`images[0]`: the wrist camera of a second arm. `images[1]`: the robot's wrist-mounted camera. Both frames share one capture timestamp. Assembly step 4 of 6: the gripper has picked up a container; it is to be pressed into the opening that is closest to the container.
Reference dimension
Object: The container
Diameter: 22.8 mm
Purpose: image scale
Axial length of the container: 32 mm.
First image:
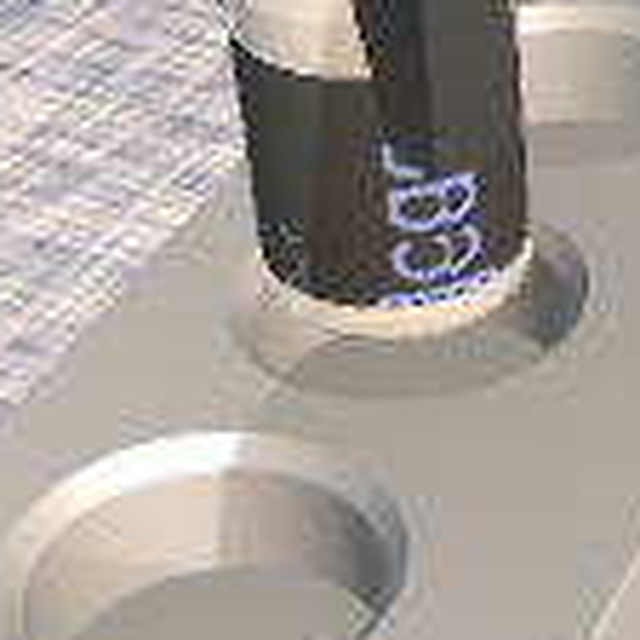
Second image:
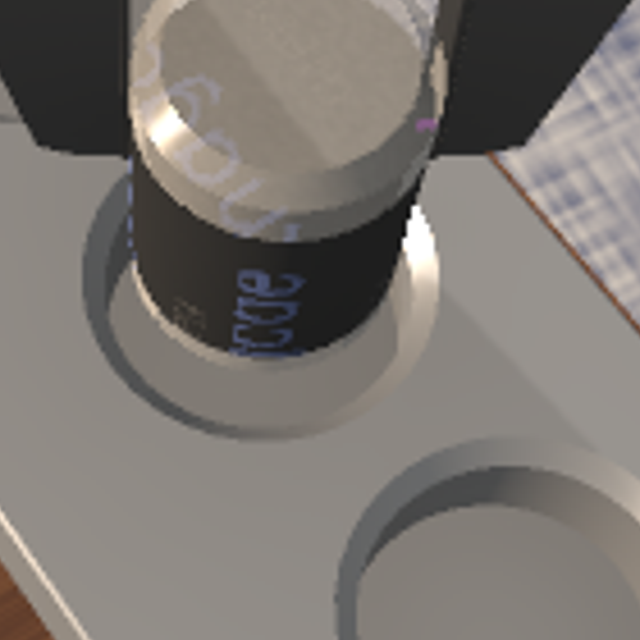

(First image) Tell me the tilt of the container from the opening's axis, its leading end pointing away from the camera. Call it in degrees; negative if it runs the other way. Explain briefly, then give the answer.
Leading end at (400, 277)
10 mm back along its center line: (389, 176)
If it were straight, that would be at (389, 176)
The difference has a component of 0.0 px toward the camera
At about 6.44 px/mm, that's 0.0 / 6.44 = 0.0 mm
Its back end leans asin(0.0 / 10) = 0° that way
Final answer: 0
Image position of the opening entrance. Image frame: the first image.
(407, 290)
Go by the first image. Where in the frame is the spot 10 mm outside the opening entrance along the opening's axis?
(397, 190)
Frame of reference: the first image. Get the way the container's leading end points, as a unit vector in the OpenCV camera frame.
[0.04, 0.76, 0.65]
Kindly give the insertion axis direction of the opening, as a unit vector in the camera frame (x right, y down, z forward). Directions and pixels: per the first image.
[0.04, 0.76, 0.65]
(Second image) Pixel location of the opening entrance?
(260, 274)
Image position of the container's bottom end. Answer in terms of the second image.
(261, 261)
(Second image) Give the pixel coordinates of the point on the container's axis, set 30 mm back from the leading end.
(288, 73)
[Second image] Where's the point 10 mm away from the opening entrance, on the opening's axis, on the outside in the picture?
(267, 221)
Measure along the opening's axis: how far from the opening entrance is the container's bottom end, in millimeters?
1.6 mm
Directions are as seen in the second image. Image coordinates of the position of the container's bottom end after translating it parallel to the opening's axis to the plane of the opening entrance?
(260, 269)
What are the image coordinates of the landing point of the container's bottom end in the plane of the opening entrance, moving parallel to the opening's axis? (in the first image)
(401, 292)
